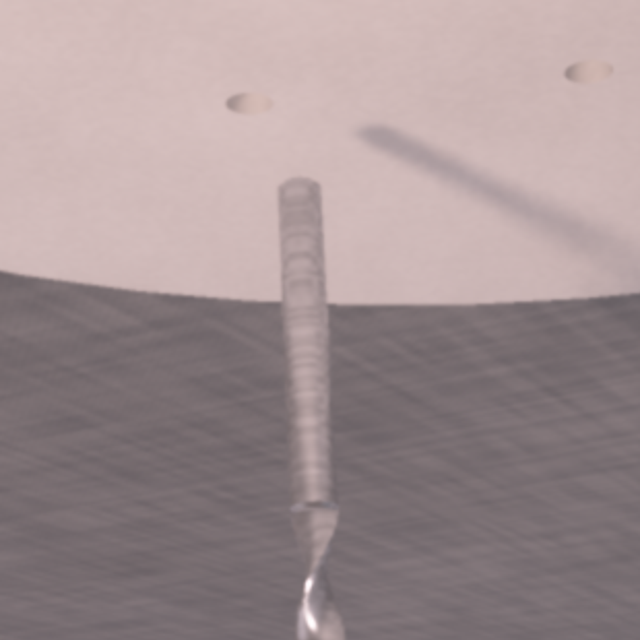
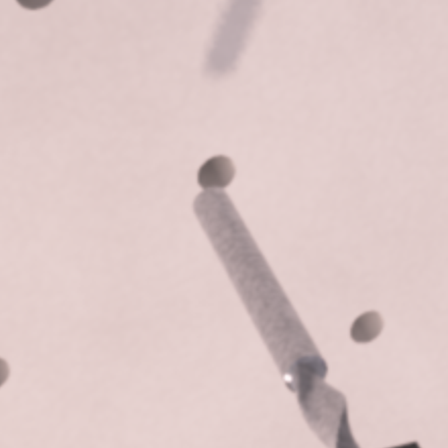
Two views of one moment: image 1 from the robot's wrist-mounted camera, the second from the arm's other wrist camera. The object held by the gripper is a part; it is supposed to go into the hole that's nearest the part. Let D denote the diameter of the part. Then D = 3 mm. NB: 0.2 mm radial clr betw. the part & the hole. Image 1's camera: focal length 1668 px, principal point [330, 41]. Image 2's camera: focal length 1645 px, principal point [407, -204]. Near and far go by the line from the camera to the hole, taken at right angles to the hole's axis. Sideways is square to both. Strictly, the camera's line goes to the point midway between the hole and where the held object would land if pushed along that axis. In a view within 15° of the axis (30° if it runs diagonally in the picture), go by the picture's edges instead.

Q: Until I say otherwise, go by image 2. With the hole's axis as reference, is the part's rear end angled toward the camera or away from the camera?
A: toward

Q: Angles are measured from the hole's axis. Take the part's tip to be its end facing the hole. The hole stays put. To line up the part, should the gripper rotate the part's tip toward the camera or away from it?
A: Rotate the tip 2° toward the camera.

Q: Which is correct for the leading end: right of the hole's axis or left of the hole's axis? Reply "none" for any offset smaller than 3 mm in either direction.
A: none

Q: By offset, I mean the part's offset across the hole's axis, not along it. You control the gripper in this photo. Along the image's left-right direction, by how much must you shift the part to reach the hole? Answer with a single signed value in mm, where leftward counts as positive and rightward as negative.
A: -1.6 mm

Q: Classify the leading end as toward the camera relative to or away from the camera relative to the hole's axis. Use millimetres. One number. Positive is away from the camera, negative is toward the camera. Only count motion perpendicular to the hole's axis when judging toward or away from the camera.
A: -3.5

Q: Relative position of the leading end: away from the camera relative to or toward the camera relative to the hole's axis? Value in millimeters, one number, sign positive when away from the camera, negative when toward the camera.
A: -3.5

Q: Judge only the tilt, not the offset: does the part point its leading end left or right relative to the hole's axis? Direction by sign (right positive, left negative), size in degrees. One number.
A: 1

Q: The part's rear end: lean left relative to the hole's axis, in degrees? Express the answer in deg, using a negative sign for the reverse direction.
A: 1
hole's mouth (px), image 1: [249, 103]
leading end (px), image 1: [299, 184]
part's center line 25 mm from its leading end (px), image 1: [316, 550]
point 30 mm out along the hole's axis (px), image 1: [249, 524]
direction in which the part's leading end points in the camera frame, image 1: [-0.05, -0.86, 0.51]
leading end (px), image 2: [209, 201]
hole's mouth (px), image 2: [216, 173]
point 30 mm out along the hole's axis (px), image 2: [359, 397]
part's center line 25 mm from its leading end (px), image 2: [320, 398]
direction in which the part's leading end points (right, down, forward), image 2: [-0.39, -0.30, 0.87]
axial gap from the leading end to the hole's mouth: 7.2 mm
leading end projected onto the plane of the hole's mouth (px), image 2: [181, 156]
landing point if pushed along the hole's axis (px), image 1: [297, 92]

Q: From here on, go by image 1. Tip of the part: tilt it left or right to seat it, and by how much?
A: Right by 2°

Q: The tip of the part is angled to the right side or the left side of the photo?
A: It is angled to the left side.

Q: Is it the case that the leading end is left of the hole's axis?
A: no

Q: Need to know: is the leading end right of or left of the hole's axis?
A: right

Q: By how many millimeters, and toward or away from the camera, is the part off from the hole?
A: 1.7 mm toward the camera.
